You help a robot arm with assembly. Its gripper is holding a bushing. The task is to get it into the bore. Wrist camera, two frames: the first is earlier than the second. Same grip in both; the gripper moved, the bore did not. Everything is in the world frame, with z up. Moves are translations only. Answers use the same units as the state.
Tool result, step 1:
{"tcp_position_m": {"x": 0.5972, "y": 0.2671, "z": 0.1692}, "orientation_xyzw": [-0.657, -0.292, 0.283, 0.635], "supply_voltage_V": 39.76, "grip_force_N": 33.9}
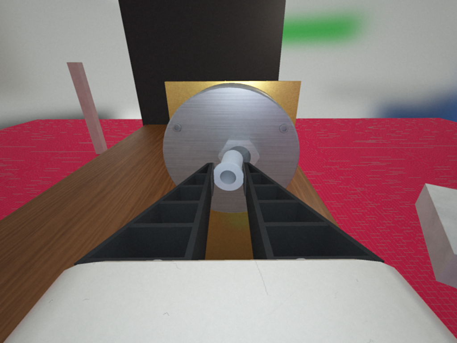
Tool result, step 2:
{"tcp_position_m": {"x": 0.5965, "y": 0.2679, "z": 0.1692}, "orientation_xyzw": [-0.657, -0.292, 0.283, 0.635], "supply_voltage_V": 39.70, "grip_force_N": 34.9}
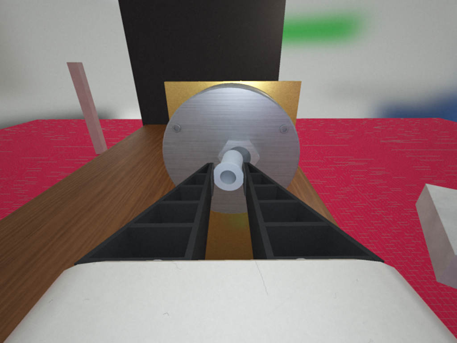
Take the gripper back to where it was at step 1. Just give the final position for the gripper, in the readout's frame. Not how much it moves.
{"x": 0.5972, "y": 0.2671, "z": 0.1692}
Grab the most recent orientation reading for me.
[-0.657, -0.292, 0.283, 0.635]
